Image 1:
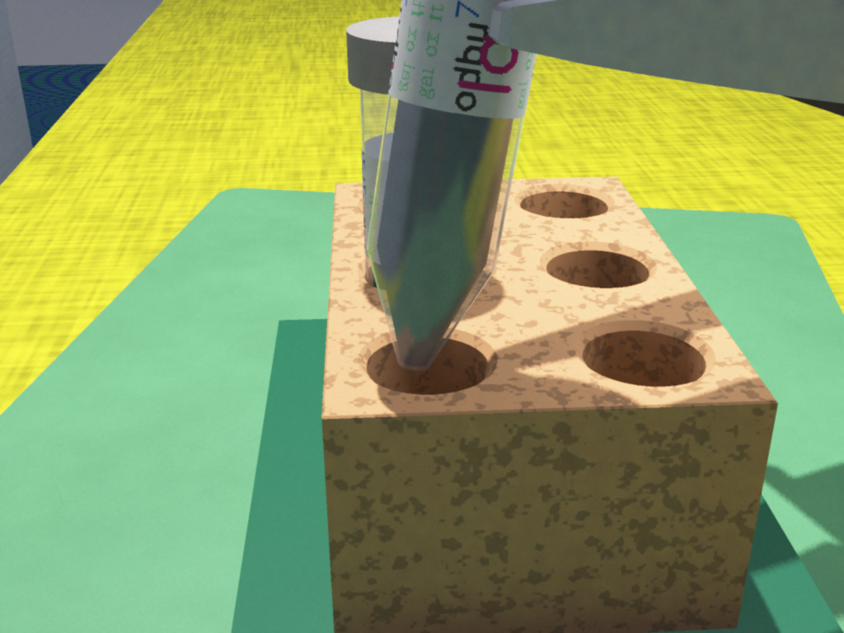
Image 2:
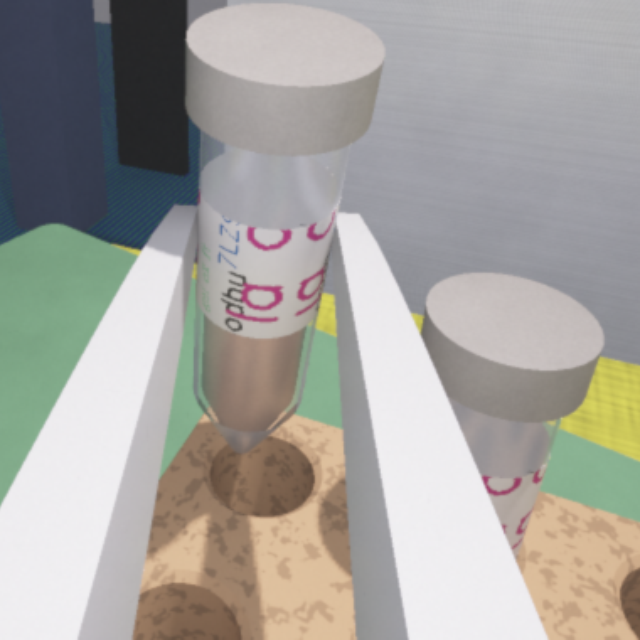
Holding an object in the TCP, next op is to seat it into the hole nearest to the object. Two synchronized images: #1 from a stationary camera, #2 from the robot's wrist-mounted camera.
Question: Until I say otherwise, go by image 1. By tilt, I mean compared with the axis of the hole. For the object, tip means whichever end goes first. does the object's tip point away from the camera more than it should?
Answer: no

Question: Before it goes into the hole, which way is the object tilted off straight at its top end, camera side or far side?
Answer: Far side

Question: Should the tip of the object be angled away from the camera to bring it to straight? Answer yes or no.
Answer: yes

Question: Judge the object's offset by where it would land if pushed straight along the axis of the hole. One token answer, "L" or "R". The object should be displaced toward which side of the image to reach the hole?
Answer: R

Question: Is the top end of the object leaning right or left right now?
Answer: Right

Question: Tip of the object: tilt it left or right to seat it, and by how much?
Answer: Right by 9°

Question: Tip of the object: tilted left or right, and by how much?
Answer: Left by 9°

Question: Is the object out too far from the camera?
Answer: No

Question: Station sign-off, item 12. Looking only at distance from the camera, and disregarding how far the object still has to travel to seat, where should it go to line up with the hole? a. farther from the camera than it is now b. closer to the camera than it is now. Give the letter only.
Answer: a
